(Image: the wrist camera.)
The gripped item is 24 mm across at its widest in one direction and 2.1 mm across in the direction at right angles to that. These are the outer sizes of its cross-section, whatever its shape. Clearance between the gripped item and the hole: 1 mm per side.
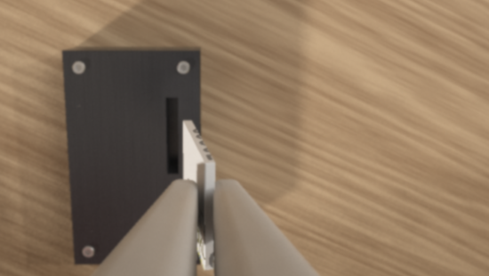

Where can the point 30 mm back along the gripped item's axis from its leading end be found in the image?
(207, 214)
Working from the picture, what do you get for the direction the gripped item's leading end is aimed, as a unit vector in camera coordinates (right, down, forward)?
[-0.17, -0.29, 0.94]
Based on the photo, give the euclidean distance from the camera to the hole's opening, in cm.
17.9 cm
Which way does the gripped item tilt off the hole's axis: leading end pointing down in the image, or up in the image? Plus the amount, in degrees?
Up, 5 degrees
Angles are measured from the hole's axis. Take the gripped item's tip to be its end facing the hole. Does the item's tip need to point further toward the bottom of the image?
Yes
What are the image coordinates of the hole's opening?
(172, 136)
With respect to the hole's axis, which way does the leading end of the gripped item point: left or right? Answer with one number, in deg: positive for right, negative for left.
-10
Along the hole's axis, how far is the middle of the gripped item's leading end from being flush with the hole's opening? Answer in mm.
Hard to tell from nearly end-on: about 30 to 49 mm. A side view would settle it.
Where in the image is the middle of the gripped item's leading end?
(187, 164)
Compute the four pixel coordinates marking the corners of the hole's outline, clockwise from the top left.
(165, 97), (178, 97), (178, 173), (166, 173)
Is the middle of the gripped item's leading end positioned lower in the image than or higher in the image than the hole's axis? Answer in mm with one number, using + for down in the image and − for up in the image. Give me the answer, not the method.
-1
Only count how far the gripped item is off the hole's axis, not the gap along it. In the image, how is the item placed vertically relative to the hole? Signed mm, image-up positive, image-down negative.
+1 mm
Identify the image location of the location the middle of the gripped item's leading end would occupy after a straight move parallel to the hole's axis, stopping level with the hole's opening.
(191, 132)
